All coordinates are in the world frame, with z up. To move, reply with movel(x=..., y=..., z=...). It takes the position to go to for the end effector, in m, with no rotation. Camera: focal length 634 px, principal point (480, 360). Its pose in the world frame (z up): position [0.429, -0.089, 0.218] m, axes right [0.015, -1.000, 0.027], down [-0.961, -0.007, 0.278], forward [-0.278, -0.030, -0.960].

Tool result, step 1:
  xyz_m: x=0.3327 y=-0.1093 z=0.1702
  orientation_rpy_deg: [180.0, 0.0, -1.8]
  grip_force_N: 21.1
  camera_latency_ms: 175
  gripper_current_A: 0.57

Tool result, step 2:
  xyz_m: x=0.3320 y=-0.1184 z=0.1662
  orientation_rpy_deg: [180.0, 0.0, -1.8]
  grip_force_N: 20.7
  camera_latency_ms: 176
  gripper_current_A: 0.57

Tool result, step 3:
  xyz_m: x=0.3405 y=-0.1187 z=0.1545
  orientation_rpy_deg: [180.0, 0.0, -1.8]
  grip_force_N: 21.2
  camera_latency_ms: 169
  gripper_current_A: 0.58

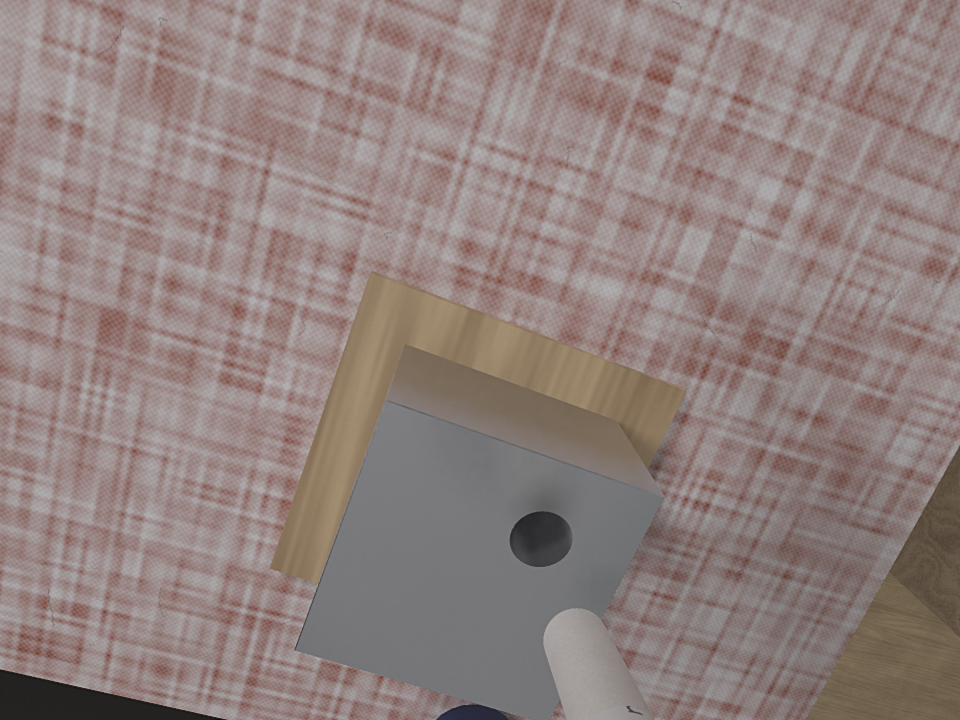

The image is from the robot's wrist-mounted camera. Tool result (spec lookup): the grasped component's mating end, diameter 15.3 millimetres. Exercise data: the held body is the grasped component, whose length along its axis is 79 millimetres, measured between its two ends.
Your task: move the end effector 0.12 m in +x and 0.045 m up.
movel(x=0.4605, y=-0.1187, z=0.1995)
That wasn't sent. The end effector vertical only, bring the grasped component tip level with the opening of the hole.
movel(x=0.3405, y=-0.1187, z=0.1247)
